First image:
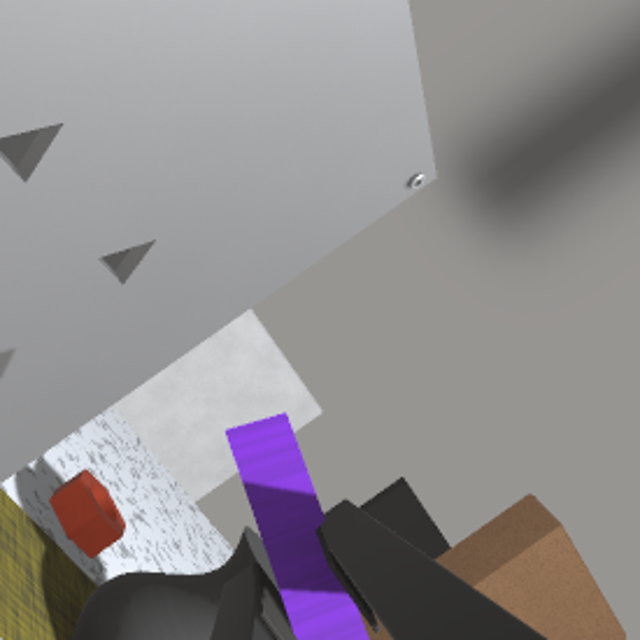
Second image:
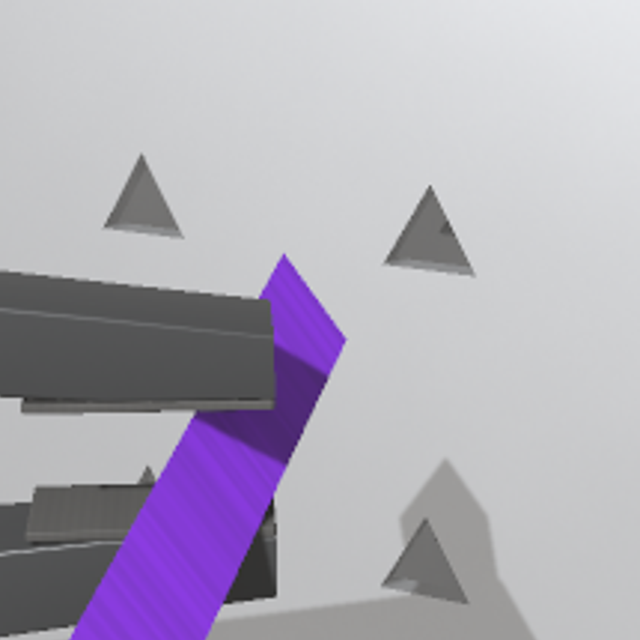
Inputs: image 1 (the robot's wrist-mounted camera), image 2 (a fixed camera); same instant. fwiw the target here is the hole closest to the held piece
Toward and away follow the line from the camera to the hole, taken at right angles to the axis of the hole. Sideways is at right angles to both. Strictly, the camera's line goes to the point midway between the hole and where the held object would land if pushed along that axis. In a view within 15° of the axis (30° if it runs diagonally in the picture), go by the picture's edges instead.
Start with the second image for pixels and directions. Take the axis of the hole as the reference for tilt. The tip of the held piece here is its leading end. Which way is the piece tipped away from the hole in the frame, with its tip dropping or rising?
rising

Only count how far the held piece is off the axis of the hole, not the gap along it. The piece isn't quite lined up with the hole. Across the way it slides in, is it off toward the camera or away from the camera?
toward

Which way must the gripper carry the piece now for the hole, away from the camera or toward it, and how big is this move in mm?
Away from the camera, 3.0 mm.

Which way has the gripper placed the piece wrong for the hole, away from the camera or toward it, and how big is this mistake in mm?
Toward the camera, 3.0 mm.

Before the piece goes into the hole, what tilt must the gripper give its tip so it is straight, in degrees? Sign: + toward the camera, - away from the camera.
+1.5°

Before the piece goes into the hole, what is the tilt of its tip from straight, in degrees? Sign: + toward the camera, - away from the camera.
-1.5°

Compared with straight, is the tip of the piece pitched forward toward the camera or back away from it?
The tip is pitched back away from the camera.

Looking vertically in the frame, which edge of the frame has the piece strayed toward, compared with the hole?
The top edge

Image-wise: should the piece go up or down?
Down

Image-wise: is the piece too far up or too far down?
Too far up
